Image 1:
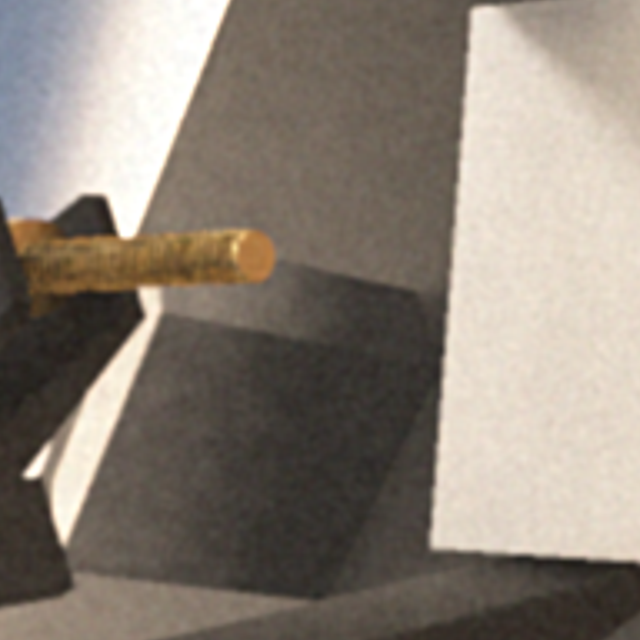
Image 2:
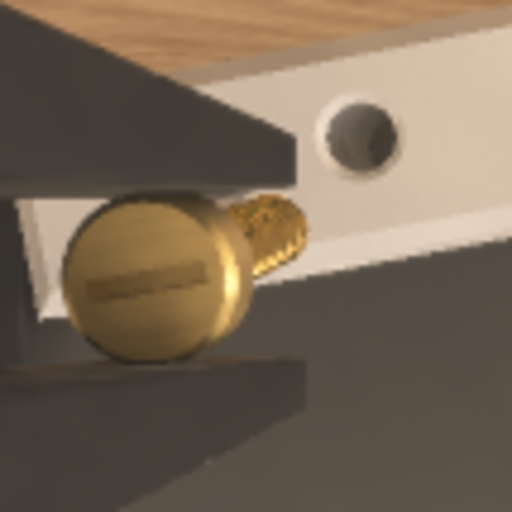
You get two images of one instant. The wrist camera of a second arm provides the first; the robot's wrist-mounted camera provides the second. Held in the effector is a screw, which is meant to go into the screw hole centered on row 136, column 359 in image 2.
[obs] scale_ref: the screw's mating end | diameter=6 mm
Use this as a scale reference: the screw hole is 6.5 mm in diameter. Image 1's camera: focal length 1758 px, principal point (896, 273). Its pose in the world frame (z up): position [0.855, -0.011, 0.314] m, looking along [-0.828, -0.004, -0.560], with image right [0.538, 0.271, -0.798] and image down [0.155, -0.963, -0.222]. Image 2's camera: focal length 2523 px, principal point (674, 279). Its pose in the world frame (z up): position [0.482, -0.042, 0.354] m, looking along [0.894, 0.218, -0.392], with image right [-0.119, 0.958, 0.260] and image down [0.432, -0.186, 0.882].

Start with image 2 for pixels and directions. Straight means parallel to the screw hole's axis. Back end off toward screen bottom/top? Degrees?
Toward screen bottom, 5°
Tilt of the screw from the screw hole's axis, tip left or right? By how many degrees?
0°
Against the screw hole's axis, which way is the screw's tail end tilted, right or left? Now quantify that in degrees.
0°
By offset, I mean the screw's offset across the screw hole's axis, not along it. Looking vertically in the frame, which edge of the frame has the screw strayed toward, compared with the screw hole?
The bottom edge
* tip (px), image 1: (256, 256)
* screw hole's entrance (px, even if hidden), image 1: (519, 224)
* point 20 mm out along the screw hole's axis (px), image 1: (381, 233)
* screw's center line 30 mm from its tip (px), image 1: (61, 265)
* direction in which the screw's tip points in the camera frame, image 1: [0.90, -0.03, -0.43]
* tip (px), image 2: (272, 230)
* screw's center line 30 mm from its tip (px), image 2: (183, 266)
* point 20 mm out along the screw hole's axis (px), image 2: (317, 125)
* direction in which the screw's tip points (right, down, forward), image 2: [0.04, -0.10, 0.99]
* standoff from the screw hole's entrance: 29.7 mm
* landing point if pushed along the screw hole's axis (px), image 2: (340, 232)
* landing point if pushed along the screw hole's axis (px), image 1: (457, 244)
